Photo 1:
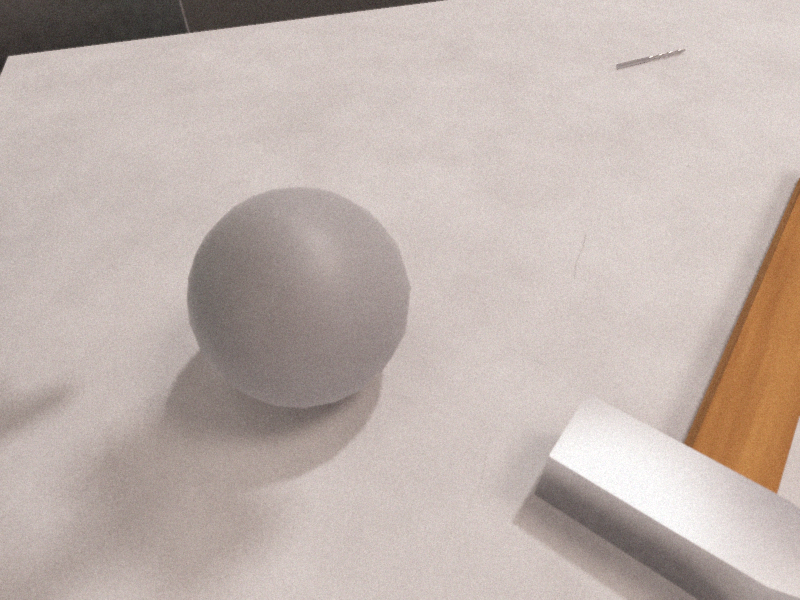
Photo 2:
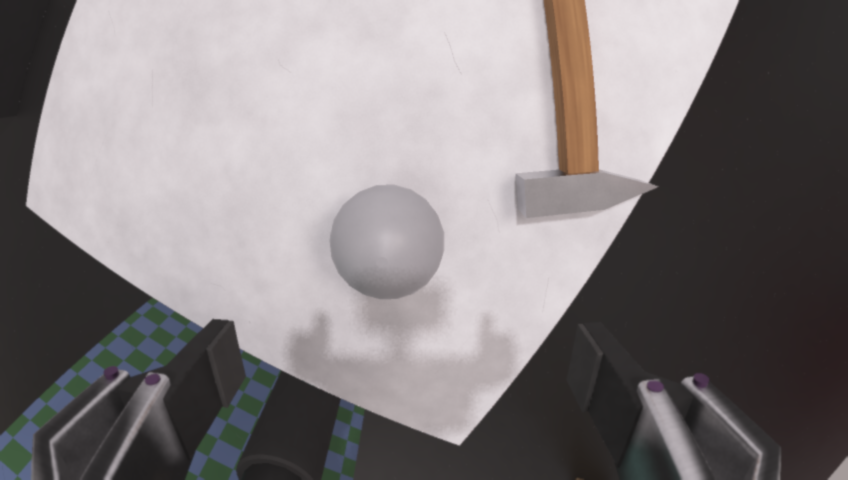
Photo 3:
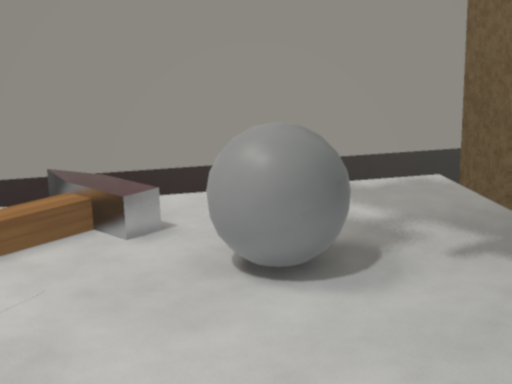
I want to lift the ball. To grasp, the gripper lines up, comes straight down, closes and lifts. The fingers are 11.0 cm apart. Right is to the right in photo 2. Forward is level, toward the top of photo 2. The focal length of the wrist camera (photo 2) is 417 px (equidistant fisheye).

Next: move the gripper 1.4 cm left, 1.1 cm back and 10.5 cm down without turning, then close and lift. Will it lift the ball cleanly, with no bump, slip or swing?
No

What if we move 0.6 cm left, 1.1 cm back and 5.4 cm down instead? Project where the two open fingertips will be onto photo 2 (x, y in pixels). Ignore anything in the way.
(275, 305) and (517, 308)

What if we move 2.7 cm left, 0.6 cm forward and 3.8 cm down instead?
(214, 284) and (478, 289)

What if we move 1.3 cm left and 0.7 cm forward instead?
(203, 328) and (537, 336)

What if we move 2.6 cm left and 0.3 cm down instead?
(180, 339) and (493, 352)
